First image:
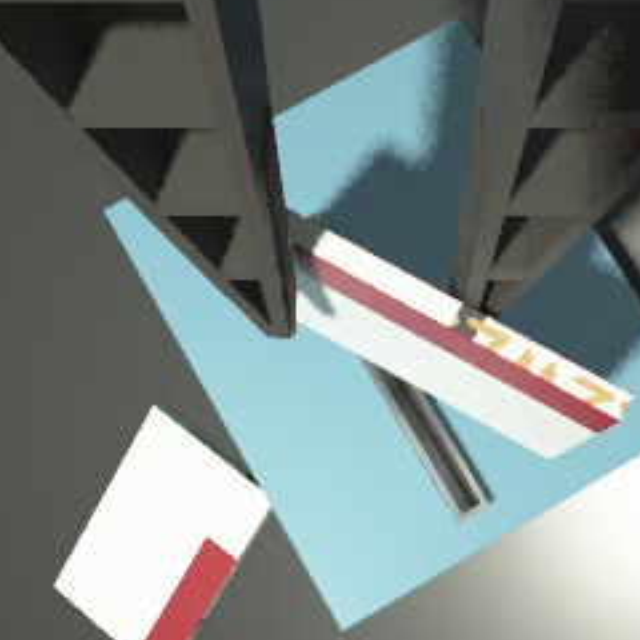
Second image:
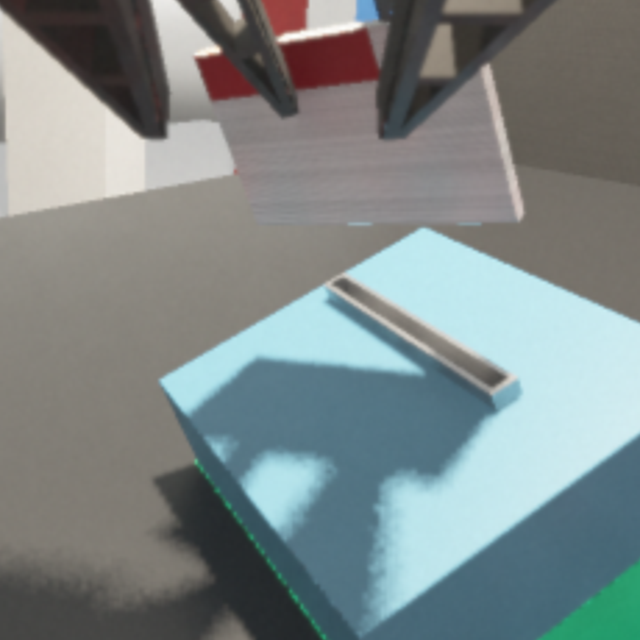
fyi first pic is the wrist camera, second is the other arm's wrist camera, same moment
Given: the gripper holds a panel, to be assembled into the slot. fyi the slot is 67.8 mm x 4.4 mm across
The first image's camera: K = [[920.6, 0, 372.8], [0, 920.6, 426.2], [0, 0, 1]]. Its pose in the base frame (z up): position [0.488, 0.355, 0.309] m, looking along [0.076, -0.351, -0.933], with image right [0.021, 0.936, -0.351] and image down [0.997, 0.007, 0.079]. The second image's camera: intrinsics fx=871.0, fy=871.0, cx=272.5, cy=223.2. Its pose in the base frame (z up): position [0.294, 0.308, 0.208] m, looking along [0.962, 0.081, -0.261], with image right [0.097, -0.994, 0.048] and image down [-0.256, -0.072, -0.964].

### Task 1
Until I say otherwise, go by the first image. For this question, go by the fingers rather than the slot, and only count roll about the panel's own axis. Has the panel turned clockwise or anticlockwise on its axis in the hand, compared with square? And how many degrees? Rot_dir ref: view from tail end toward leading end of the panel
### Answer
clockwise, 29°

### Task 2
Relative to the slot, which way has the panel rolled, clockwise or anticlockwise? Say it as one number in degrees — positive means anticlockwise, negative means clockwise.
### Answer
31

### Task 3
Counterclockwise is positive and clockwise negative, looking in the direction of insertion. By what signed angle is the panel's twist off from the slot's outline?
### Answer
+31°

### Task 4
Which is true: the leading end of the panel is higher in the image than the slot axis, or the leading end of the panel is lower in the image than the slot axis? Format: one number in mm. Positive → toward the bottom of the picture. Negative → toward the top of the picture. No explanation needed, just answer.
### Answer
4

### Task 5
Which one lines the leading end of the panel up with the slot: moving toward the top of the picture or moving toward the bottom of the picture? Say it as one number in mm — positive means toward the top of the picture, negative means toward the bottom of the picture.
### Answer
4

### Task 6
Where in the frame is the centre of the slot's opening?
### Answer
(385, 364)

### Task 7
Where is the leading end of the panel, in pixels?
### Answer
(383, 355)

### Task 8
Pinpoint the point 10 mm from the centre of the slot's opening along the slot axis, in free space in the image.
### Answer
(386, 353)

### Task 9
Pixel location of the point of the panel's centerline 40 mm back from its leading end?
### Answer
(386, 291)

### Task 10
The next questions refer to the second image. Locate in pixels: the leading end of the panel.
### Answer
(378, 220)

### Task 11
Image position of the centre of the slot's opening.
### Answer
(407, 324)

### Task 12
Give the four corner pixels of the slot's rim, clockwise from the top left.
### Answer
(329, 283), (343, 276), (509, 377), (492, 388)

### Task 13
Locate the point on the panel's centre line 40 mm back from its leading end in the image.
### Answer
(327, 58)

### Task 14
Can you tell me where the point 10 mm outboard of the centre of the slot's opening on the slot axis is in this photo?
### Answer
(396, 289)

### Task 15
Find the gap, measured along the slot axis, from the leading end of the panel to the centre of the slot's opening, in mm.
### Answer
27 mm

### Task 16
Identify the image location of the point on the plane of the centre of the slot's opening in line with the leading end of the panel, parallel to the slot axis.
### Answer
(408, 314)

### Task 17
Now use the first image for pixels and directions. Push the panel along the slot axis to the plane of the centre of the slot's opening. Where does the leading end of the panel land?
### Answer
(381, 383)
